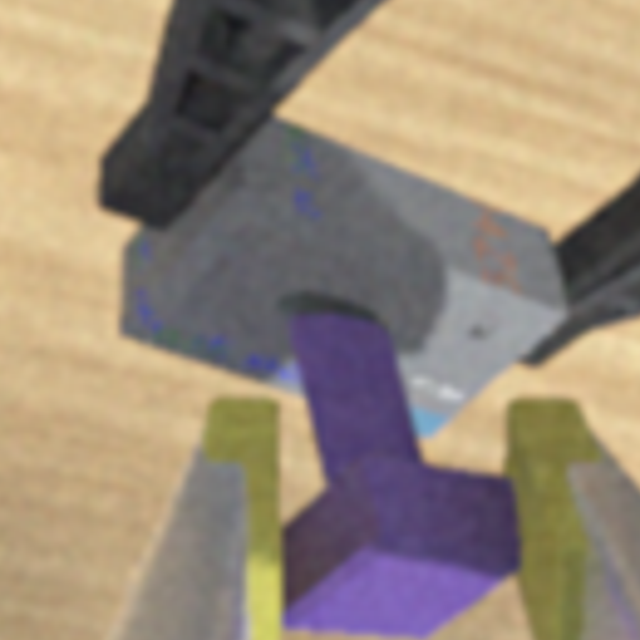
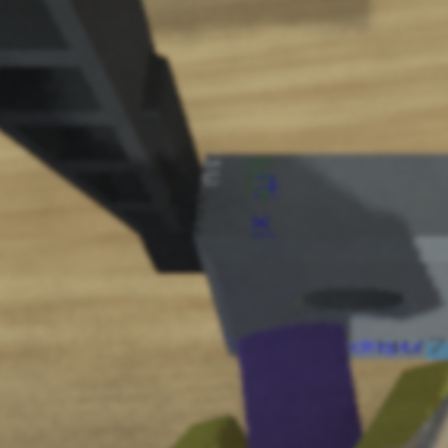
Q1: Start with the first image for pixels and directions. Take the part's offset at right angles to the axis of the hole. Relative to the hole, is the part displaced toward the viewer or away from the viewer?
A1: Toward the viewer
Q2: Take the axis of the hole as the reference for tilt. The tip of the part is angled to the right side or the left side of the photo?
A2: It is angled to the left side.
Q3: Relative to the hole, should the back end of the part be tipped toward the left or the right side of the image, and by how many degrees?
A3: Toward the left side, 8 degrees
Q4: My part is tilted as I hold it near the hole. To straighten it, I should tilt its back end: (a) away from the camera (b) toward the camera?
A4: b
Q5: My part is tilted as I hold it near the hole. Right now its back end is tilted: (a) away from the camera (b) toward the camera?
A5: a
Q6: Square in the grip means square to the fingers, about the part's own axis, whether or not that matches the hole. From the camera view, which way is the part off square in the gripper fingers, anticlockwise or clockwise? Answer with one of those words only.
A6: clockwise
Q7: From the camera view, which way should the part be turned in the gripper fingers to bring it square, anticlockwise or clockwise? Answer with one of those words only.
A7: anticlockwise
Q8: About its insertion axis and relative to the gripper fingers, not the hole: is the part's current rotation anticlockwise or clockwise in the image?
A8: clockwise
